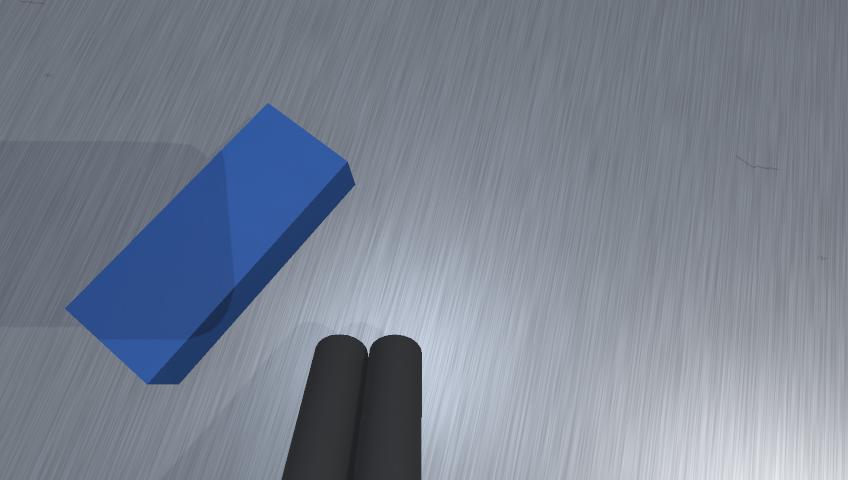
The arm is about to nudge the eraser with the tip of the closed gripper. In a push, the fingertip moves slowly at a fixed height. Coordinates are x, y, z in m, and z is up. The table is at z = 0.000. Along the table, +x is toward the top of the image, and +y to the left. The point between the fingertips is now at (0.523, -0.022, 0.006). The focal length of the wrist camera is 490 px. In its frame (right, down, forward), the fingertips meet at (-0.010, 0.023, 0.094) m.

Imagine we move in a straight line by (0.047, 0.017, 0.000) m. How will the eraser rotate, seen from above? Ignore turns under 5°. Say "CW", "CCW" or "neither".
CCW

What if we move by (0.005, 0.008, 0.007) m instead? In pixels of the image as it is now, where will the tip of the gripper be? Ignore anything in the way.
(321, 327)

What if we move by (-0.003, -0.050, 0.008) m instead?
(652, 374)

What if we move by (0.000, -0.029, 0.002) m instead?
(522, 358)
